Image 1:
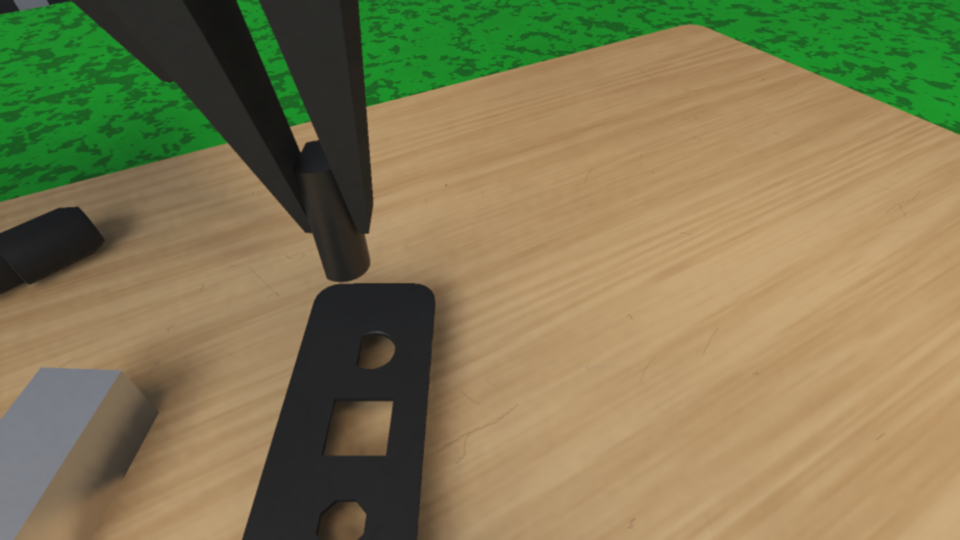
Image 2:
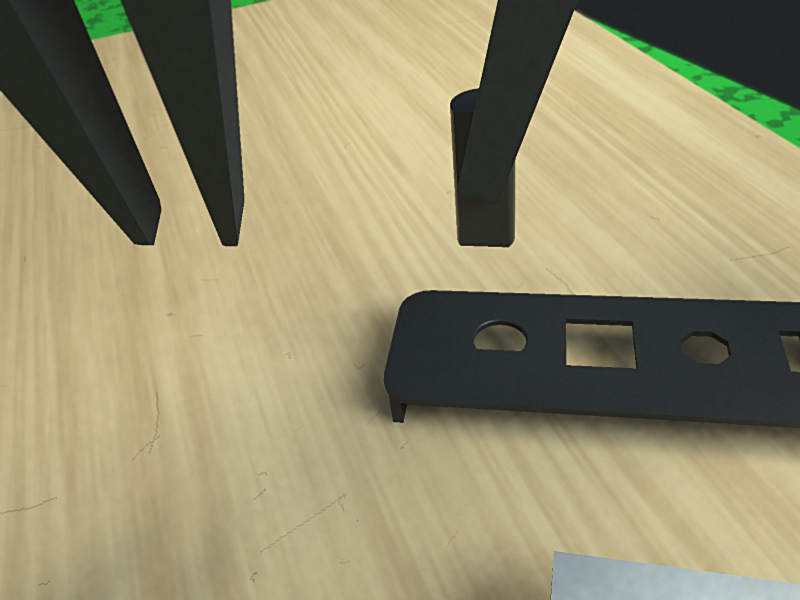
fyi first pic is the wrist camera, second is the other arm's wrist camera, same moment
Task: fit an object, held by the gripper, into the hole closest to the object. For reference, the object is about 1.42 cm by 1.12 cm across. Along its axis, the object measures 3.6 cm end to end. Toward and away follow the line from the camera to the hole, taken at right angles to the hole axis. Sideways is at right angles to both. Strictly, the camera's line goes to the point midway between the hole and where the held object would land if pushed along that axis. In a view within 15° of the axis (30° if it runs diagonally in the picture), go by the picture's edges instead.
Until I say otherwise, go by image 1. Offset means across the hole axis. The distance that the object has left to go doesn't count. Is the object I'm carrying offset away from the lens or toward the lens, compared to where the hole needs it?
It's offset away from the lens.

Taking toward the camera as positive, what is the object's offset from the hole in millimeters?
-3.7 mm

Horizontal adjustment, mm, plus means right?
1.2 mm

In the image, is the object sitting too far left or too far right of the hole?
Left

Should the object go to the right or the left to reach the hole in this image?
The right
